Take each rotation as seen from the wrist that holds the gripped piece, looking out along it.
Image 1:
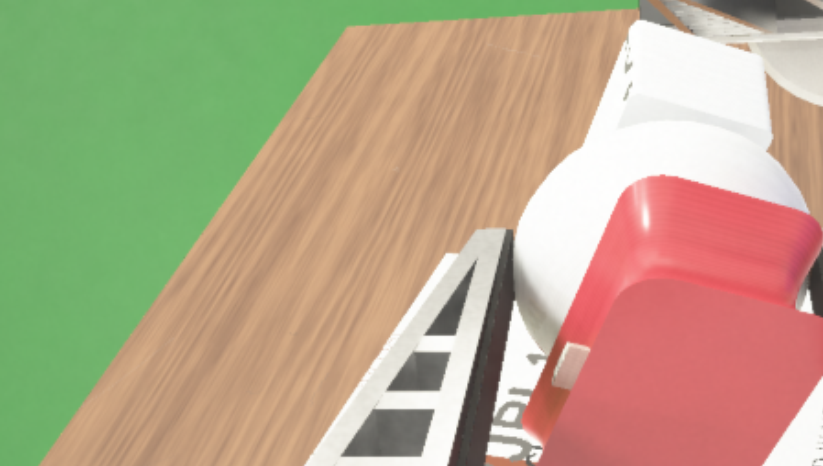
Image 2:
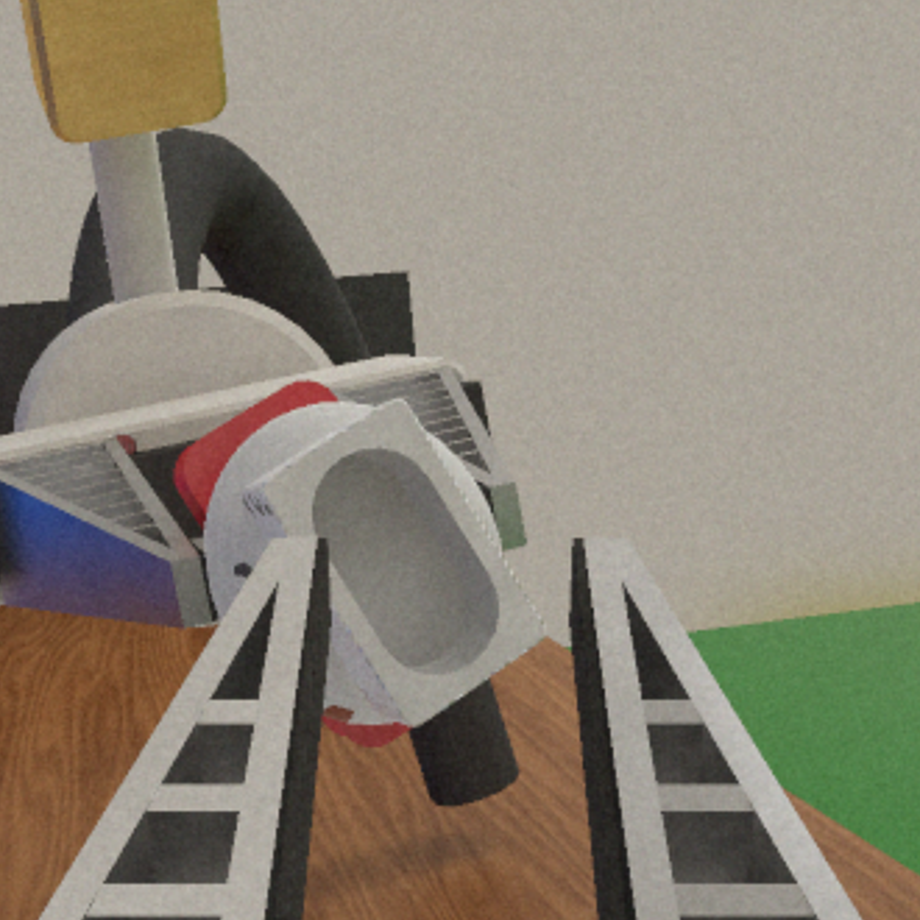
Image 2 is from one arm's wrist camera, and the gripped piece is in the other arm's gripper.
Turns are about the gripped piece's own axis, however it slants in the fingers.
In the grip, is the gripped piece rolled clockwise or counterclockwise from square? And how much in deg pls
clockwise, 19.6°
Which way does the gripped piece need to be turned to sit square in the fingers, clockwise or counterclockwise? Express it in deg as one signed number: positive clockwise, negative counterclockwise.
-19.6
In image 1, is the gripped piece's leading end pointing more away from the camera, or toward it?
away
